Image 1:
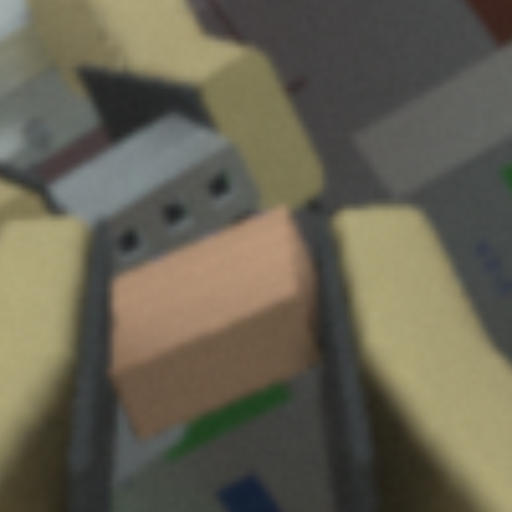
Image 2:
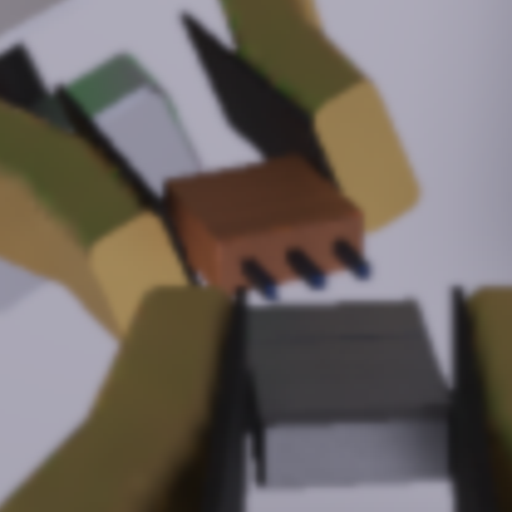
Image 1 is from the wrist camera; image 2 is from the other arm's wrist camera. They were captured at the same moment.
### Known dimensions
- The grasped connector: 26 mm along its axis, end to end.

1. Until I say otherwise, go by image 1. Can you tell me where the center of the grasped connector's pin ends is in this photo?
(212, 241)
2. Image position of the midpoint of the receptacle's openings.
(175, 215)
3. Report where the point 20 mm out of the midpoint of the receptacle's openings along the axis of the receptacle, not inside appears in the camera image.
(231, 254)
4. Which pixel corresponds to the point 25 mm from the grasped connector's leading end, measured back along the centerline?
(216, 363)
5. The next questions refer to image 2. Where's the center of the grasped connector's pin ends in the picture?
(319, 282)
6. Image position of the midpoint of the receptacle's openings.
(331, 336)
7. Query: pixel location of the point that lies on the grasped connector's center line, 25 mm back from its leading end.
(234, 194)
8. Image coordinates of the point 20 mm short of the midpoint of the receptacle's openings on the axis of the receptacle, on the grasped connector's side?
(314, 260)
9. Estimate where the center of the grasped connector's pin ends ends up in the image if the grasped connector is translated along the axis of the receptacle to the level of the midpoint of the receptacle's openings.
(331, 336)
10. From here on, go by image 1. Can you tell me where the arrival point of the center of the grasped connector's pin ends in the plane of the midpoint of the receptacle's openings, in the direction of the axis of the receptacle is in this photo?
(175, 215)
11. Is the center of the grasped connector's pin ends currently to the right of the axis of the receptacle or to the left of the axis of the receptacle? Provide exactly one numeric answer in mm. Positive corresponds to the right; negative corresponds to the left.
0
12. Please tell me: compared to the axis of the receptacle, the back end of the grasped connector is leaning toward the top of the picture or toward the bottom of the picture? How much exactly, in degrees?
Down, 11°
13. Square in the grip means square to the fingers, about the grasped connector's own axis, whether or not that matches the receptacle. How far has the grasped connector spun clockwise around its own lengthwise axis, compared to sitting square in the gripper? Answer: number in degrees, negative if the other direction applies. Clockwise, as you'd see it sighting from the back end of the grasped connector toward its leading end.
-22
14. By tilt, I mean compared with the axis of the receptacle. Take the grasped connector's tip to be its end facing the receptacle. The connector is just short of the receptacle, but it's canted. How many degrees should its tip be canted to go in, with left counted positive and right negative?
+14°
